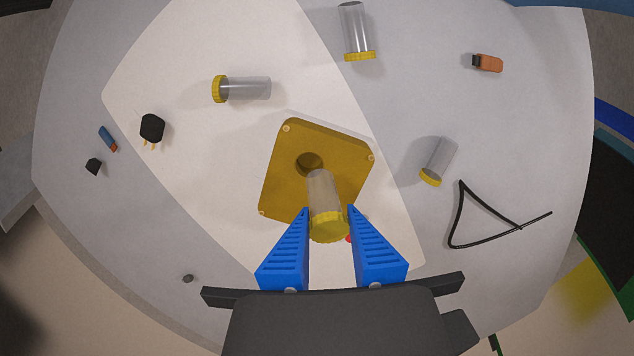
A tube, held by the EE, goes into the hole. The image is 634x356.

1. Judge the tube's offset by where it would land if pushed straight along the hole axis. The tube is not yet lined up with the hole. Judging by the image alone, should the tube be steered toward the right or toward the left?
Toward the left
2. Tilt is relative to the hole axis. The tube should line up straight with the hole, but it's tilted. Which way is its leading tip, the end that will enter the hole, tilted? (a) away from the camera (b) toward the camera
b
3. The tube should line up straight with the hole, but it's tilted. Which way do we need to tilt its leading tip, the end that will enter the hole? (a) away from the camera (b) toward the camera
a
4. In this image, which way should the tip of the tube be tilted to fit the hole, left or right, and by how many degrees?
Right, 8 degrees
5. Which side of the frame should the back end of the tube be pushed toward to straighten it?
Left
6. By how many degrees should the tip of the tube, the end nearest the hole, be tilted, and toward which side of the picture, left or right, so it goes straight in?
8° to the right
